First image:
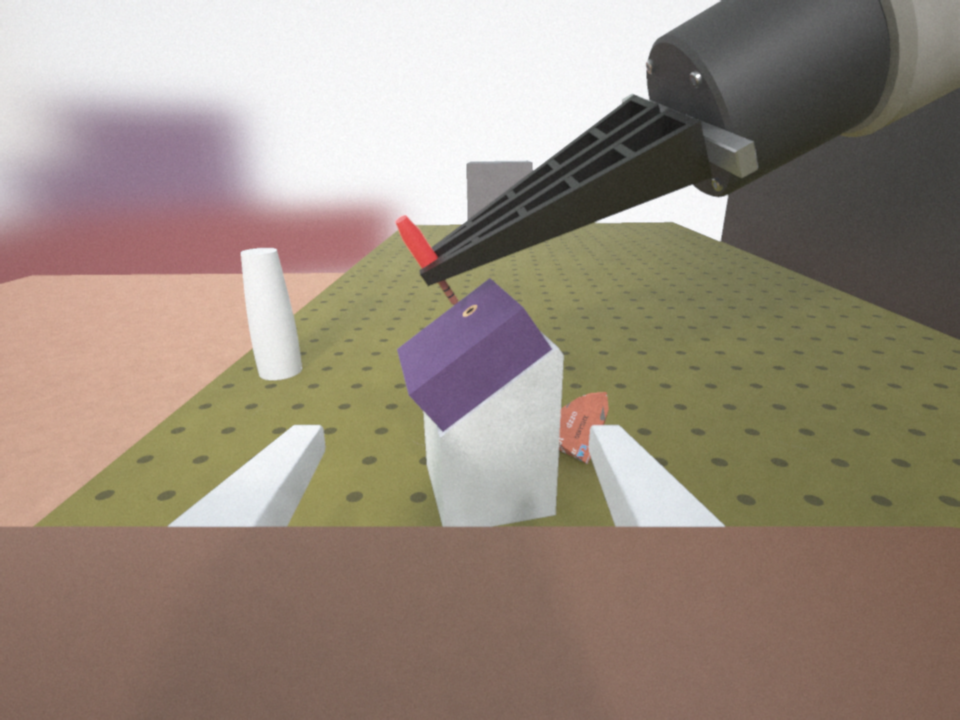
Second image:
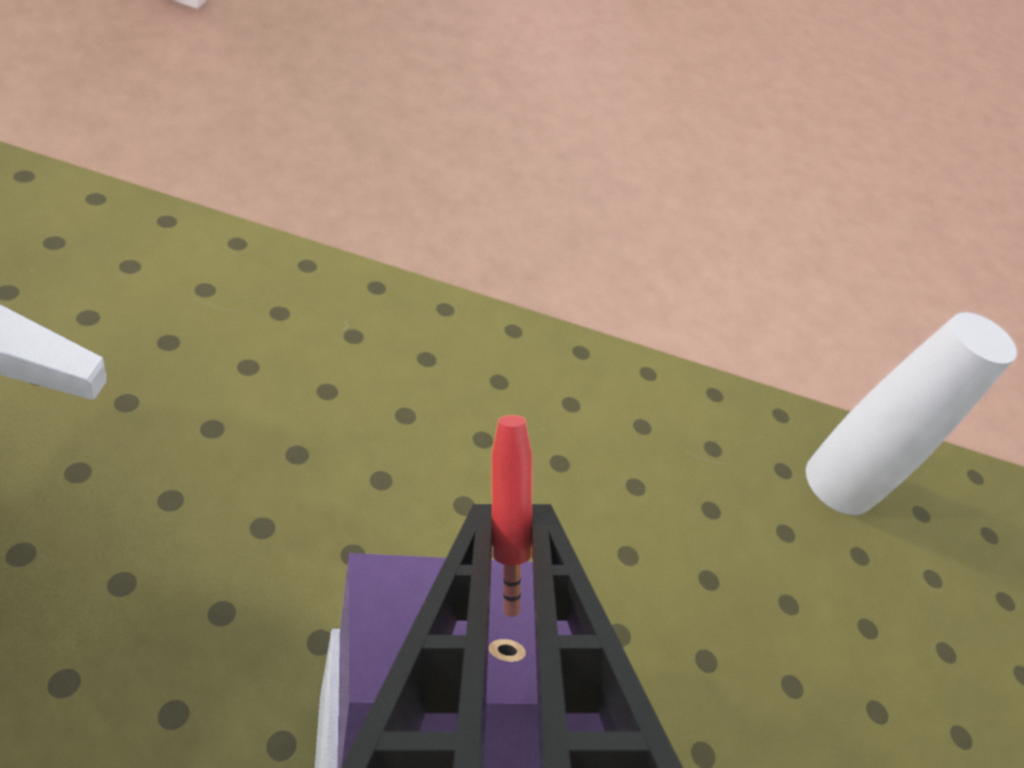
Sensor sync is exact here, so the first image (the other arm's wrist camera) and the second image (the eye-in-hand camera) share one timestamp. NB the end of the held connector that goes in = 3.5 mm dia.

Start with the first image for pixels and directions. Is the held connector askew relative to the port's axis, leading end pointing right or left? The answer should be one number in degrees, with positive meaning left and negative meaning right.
4
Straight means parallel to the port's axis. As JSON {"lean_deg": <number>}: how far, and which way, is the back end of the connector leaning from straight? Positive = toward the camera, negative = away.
{"lean_deg": 10}
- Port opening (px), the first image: [470, 310]
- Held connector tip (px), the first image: [455, 302]
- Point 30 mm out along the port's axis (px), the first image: [428, 255]
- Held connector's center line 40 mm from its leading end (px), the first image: [404, 225]
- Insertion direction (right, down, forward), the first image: [0.56, 0.71, 0.44]
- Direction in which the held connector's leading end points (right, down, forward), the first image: [0.45, 0.67, 0.58]
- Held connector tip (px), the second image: [512, 613]
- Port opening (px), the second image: [507, 650]
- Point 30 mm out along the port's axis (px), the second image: [530, 515]
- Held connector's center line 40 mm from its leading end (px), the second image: [512, 434]
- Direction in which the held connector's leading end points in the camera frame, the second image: [0.00, 0.93, 0.36]
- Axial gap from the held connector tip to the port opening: 7 mm
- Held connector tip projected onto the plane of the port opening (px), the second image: [507, 642]
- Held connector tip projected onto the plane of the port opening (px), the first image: [464, 314]
